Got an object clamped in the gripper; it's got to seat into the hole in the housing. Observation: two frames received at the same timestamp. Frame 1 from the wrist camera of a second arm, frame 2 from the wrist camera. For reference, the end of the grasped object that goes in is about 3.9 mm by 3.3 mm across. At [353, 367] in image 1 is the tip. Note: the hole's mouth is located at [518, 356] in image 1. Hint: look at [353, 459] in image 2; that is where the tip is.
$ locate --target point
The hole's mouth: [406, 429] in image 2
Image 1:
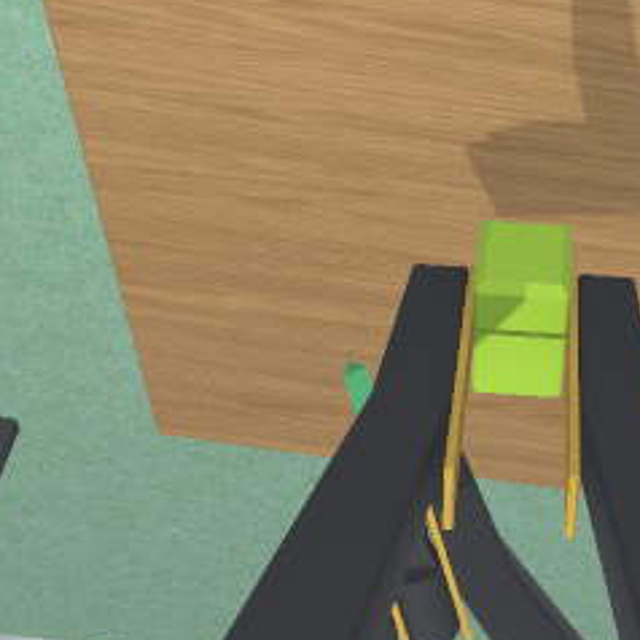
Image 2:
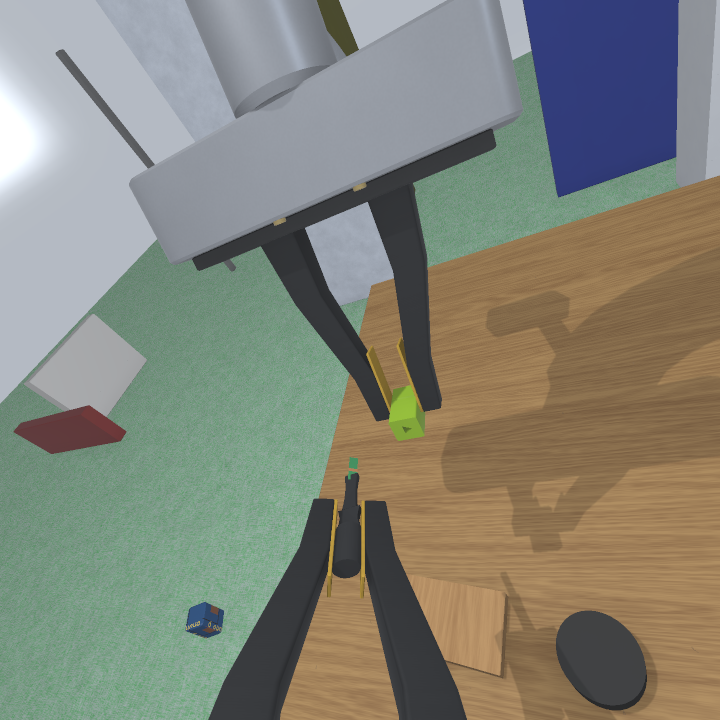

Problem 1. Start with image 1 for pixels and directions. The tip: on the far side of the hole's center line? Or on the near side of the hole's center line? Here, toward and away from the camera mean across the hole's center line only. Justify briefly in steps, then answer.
Image 1: tip at [353, 367], hole at [518, 356]
Image 2: tip at [353, 459], hole at [406, 429]
Let g be the gap along the axis, d the offset away from image 1's camera, and s the offset to the right in image 1
s ≈ -25.4 mm
In image 1 it looks 3.2 mm out along the axis: 0.56 g - 0.82 d - 0.11 s = 3.2
In image 2 it looks 16.0 mm out along the axis: 0.72 g + 0.66 d - 0.19 s = 16.0
Solving: g = 9.8 mm, d = 6.2 mm
=> Far side
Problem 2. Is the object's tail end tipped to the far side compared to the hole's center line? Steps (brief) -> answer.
Tip at [353, 367]
50 mm back along its center line: [421, 589]
If it were straight, that would be at [366, 529]
The difference has a component of 69.8 px to the near side
At about 5.89 px/mm, that's 69.8 / 5.89 = 11.9 mm
Its tail end leans asin(11.9 / 50) = 14° that way, so its tip points to the far side
=> No
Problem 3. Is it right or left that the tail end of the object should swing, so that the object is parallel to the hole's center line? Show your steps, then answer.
Tip at [353, 367]
50 mm back along its center line: [421, 589]
If it were straight, that would be at [366, 529]
The difference has a component of 56.5 px right
At about 5.65 px/mm, that's 56.5 / 5.65 = 10.0 mm
Its tail end leans asin(10.0 / 50) = 12° that way, so its tip points left
=> Left
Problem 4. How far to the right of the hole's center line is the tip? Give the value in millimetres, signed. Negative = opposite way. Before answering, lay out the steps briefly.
Tip at [353, 367], hole at [518, 356]
Gap along the axis ≈ 9.8 mm
Pushed straight in, it lands at [350, 329]
Its miss has a component of 168.3 px left
Scale that way ≈ 6.62 px/mm
Offset = 168.3 / 6.62 = 25.4 mm
=> -25.4
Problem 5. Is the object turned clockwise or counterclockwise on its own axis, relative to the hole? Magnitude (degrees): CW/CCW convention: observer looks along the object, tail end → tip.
2° clockwise
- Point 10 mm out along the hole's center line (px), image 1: [516, 394]
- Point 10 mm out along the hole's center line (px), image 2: [405, 446]
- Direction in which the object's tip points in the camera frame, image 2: [0.02, -0.35, 0.94]
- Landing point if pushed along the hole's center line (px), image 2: [356, 443]
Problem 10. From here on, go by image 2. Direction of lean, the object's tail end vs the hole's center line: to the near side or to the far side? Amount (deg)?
17° to the near side
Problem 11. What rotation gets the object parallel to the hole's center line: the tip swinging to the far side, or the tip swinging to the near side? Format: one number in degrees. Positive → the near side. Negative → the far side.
+17
